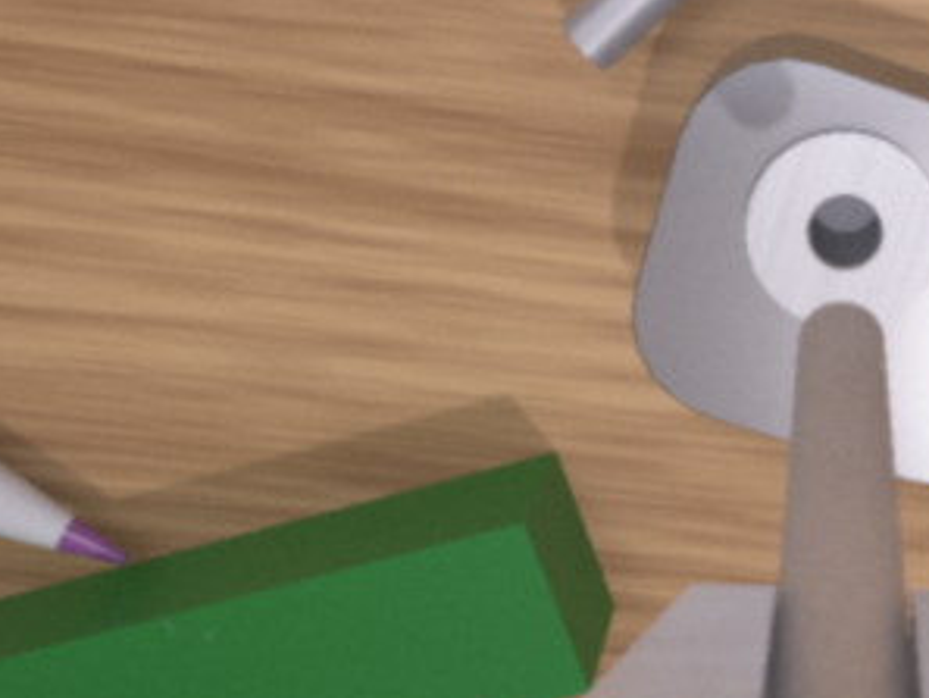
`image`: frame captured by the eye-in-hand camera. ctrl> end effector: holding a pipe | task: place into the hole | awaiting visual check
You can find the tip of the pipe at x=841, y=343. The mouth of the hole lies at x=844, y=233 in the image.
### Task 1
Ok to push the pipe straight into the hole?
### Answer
Yes. It's lined up and straight, so slide it straight in.
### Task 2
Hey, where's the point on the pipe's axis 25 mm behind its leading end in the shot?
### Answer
x=841, y=452
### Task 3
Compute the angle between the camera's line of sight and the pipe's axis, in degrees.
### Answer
17 deg
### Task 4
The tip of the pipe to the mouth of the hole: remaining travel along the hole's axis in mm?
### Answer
Can't tell exactly from nearly end-on: roughly 29 to 47 mm. A look from the side would help.
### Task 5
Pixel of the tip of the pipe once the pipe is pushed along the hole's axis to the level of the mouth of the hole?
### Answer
x=843, y=233
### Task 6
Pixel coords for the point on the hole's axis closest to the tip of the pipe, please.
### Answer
x=842, y=342
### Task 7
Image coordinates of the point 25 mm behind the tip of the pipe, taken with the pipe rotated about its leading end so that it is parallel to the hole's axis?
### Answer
x=839, y=452
